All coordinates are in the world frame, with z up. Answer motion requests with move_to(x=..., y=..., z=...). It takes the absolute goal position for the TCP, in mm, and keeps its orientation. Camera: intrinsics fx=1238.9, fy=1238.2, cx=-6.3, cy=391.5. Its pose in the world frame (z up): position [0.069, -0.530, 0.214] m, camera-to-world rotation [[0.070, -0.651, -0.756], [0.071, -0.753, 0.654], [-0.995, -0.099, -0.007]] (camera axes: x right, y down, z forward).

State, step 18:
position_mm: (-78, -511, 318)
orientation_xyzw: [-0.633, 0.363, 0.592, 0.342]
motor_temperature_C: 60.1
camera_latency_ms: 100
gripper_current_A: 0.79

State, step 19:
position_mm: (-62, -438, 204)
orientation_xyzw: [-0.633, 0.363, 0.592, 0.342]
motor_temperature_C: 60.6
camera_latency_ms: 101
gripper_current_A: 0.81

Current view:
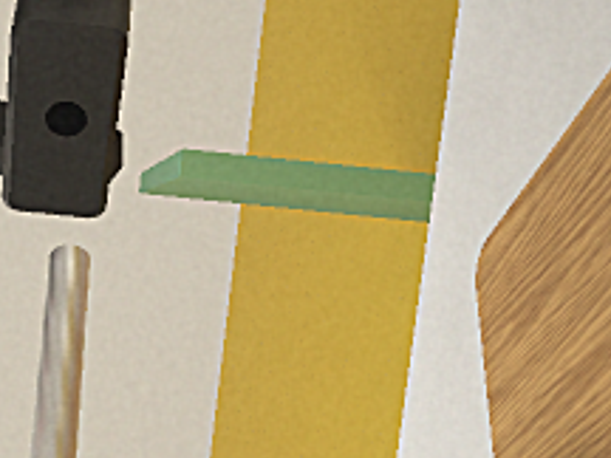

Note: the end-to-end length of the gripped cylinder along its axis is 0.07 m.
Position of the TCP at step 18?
(-78, -511, 318)

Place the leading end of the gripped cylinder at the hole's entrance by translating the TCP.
move_to(x=-63, y=-402, z=206)

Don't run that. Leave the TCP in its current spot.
move_to(x=-62, y=-438, z=204)
